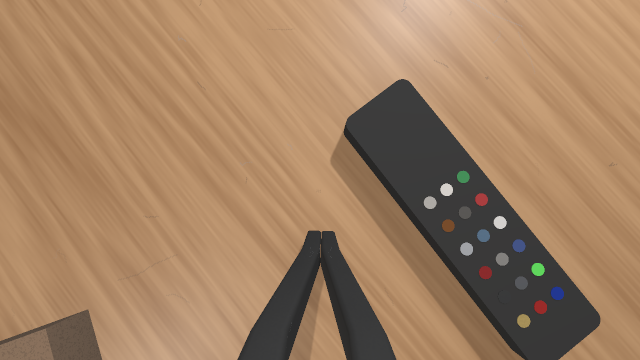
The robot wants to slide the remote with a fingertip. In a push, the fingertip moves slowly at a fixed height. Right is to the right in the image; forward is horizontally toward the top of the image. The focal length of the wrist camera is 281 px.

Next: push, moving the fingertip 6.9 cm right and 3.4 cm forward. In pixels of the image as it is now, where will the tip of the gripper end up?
(435, 182)

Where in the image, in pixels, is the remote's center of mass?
(461, 217)

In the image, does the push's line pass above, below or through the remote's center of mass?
Above it

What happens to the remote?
It slides, and turns clockwise by about 20° (seen from above).

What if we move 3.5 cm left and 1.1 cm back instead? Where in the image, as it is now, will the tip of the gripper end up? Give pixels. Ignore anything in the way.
(262, 259)

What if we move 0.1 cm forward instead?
(321, 238)

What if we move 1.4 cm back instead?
(321, 264)
